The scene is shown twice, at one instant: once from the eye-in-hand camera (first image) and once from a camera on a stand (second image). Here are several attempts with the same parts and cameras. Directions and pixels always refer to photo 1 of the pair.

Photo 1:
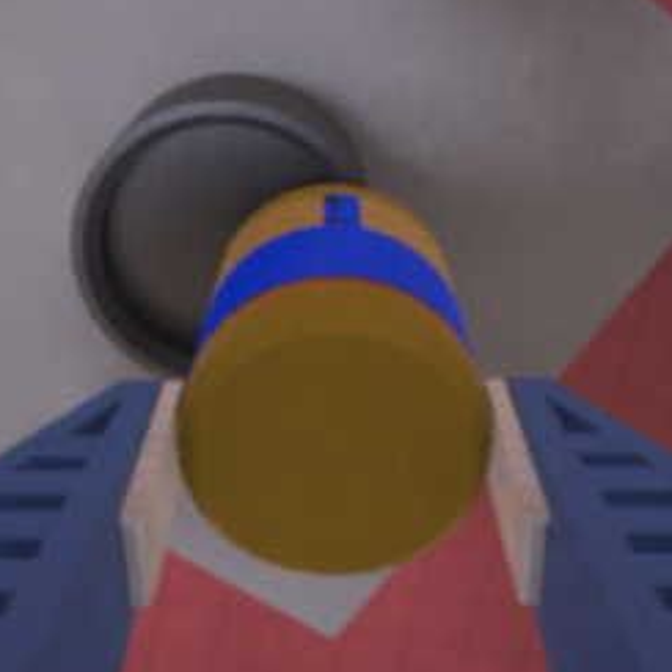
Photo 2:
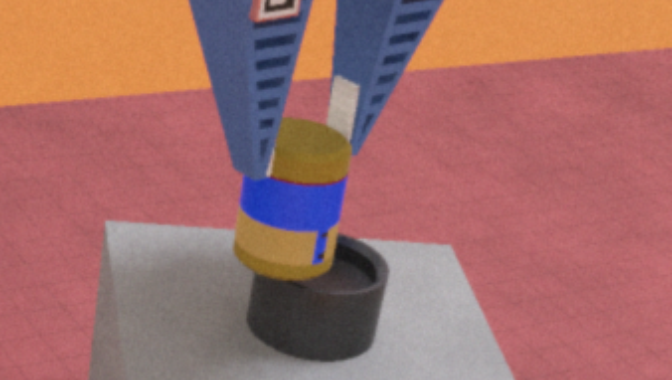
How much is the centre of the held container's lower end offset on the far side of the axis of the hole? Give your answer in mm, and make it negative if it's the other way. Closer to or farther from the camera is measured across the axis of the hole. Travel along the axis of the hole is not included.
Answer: +3
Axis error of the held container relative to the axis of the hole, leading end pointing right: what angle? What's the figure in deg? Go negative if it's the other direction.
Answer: +1.1
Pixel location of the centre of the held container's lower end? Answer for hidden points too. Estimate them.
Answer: [334, 288]

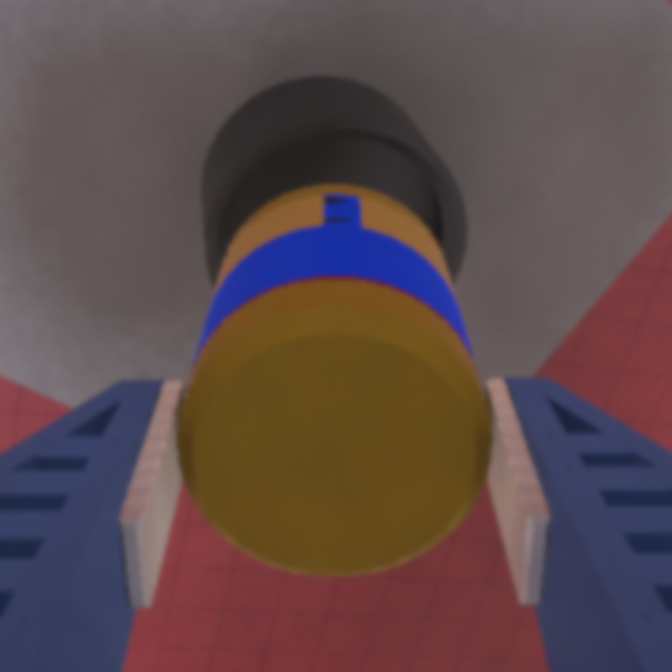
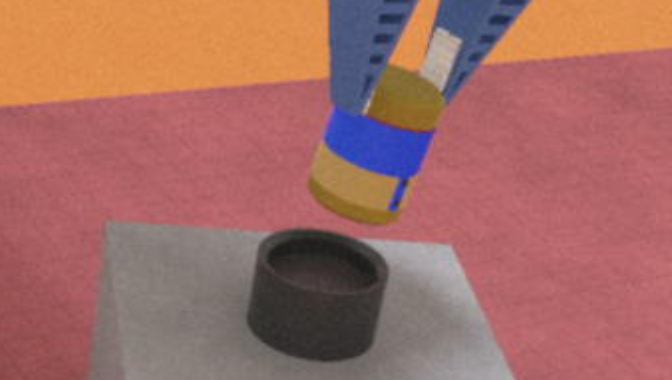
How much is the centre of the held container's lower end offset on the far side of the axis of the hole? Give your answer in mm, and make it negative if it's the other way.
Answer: -5
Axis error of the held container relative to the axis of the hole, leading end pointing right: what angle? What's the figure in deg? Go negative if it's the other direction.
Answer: +7.0
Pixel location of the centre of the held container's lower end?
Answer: [334, 288]

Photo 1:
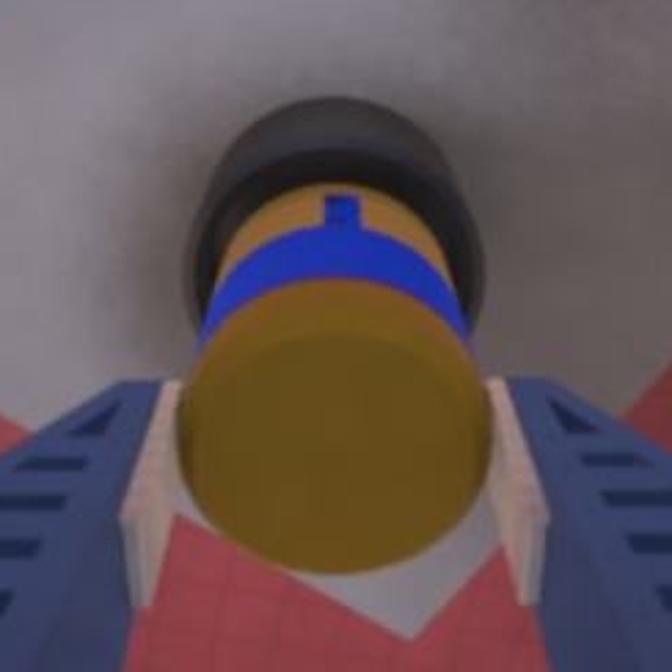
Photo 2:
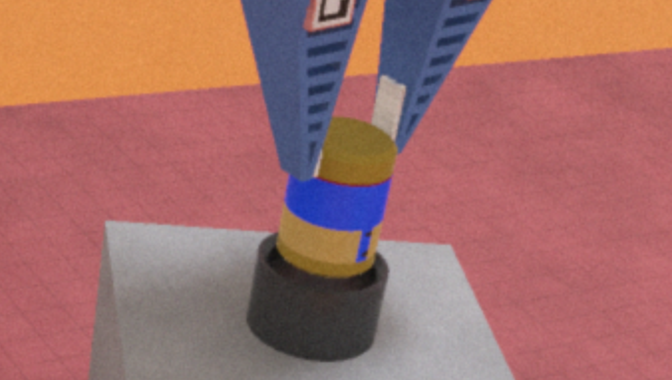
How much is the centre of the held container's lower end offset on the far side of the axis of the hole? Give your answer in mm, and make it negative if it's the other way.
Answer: 0
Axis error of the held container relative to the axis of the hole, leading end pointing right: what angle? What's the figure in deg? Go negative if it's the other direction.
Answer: 0.0
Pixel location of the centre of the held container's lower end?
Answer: [334, 288]
